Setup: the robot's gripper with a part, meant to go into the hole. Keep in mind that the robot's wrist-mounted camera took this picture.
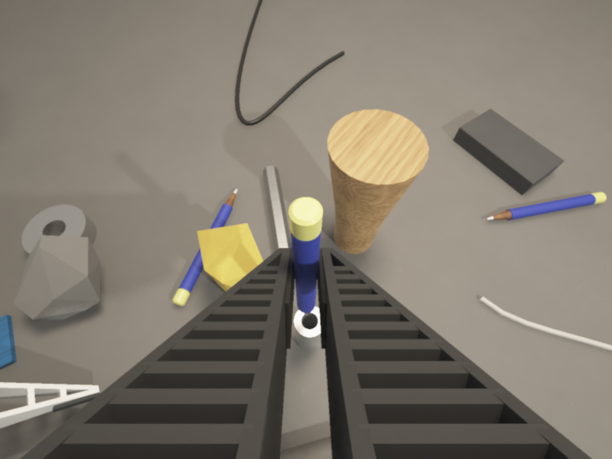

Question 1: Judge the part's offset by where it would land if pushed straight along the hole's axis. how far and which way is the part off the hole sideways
2.0 mm left

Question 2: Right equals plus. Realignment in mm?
2.0 mm

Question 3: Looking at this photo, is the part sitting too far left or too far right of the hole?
It's sitting too far left.

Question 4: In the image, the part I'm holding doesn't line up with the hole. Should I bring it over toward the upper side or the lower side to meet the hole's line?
lower
